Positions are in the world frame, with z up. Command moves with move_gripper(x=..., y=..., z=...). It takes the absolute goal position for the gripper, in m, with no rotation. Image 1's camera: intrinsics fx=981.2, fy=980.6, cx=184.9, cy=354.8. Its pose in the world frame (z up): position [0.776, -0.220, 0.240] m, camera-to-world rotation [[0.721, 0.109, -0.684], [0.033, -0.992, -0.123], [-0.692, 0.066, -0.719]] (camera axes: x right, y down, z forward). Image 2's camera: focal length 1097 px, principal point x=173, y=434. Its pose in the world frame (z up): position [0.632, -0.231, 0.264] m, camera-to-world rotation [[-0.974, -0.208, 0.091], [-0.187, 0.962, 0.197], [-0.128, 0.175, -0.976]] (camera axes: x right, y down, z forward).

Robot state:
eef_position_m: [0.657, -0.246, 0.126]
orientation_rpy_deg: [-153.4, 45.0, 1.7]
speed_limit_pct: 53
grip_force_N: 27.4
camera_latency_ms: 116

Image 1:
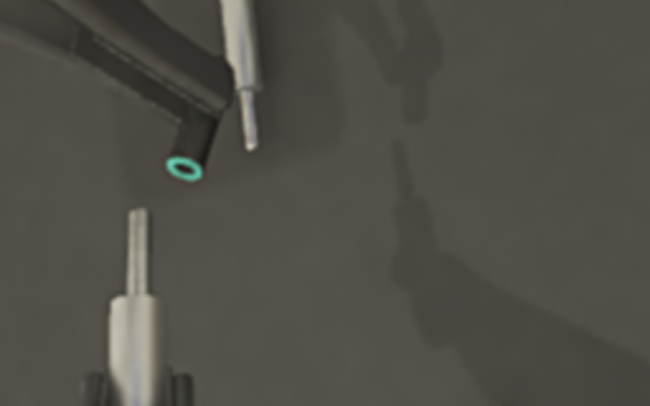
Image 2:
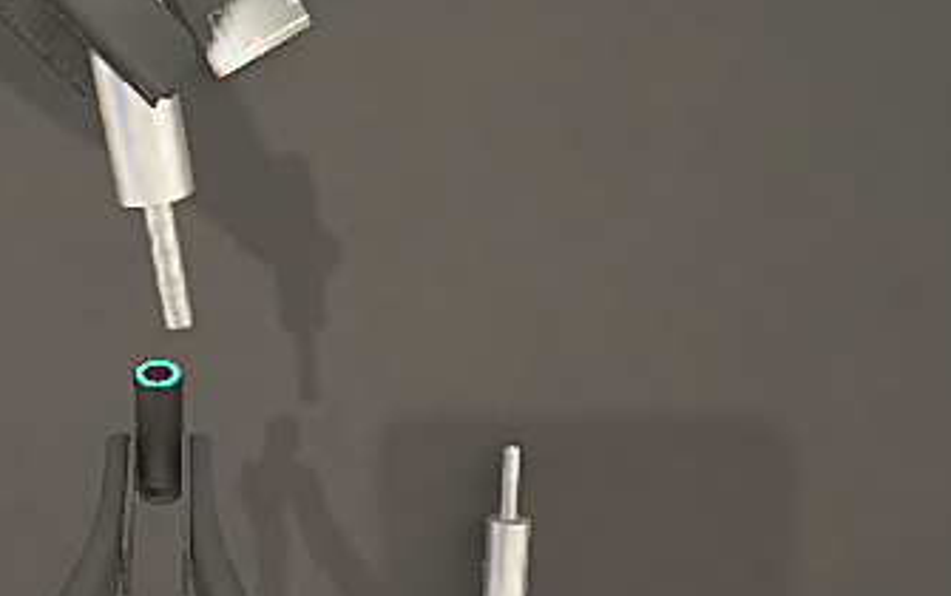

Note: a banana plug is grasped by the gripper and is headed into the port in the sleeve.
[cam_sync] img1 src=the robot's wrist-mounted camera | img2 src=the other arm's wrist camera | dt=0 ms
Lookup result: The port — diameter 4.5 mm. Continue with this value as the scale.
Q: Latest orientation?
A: [-153.4, 45.0, 1.7]
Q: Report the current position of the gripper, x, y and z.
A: [0.657, -0.246, 0.126]
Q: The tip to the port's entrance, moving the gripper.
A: move_gripper(x=0.660, y=-0.238, z=0.118)
